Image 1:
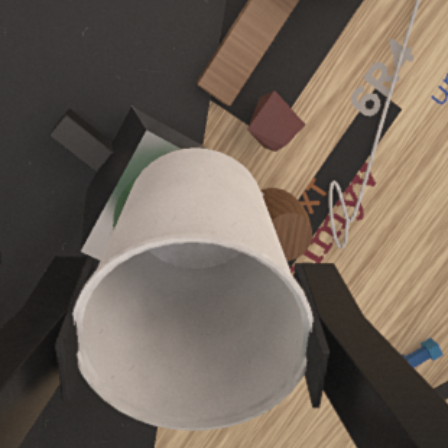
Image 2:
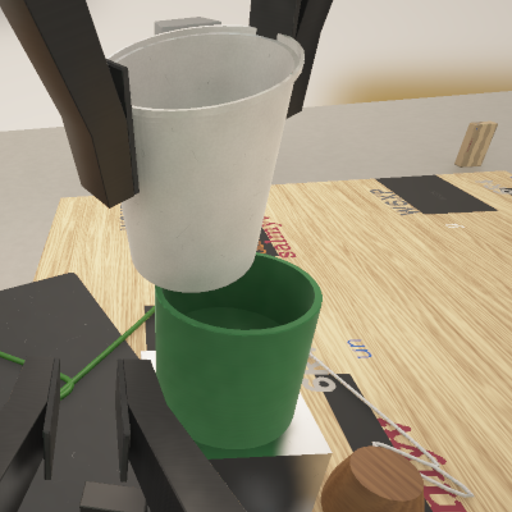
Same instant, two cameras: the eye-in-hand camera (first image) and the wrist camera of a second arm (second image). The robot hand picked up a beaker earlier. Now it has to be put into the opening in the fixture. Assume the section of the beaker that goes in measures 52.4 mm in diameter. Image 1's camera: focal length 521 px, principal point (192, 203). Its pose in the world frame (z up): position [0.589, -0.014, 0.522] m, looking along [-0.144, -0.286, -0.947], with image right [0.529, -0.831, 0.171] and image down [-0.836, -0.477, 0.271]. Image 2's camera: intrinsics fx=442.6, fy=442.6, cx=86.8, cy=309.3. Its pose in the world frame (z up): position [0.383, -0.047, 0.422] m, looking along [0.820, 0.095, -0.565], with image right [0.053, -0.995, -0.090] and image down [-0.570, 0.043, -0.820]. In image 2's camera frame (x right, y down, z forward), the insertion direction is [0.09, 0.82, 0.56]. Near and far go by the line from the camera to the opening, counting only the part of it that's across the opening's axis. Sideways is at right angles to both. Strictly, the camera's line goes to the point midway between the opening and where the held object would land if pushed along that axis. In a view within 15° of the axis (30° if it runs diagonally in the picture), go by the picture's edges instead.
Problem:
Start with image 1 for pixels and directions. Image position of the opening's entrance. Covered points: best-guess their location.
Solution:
(194, 267)
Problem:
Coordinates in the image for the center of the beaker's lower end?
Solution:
(195, 212)
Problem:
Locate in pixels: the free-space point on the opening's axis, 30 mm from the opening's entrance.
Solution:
(208, 299)
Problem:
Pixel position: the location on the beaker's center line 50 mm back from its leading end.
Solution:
(193, 286)
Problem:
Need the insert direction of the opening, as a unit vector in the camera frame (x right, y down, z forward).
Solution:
[-0.17, -0.27, 0.95]
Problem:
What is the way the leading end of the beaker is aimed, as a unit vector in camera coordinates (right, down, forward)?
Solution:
[0.02, -0.43, 0.90]
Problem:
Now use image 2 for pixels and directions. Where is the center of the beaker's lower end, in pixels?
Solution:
(191, 248)
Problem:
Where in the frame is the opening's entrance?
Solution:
(234, 286)
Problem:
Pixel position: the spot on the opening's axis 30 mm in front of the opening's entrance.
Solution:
(243, 215)
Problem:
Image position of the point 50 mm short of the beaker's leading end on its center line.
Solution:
(192, 140)
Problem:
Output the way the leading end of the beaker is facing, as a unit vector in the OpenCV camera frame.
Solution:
[0.17, 0.66, 0.74]
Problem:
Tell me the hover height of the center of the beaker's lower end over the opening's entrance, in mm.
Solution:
6.6 mm
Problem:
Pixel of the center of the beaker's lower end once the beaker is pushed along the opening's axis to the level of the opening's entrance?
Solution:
(190, 261)
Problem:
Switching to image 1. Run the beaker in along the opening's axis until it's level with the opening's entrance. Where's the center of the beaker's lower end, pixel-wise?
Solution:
(192, 207)
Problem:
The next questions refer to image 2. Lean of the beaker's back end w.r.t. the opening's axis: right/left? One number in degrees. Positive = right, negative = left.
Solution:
-1
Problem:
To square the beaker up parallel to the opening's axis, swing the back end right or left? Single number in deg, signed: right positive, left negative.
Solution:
1
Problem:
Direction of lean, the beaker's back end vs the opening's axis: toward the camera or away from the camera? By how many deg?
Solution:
Toward, 14 degrees
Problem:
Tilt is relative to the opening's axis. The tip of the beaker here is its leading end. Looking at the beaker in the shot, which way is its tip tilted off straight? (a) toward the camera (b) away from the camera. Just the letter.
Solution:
b
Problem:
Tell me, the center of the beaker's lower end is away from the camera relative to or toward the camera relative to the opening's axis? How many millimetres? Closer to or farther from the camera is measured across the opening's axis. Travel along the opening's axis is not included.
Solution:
Away, 18.0 mm
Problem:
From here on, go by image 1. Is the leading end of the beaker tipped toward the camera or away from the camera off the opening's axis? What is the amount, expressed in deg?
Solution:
Toward, 4 degrees
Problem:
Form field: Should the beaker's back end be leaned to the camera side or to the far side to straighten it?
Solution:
The back end should be leaned 4° to the camera side.
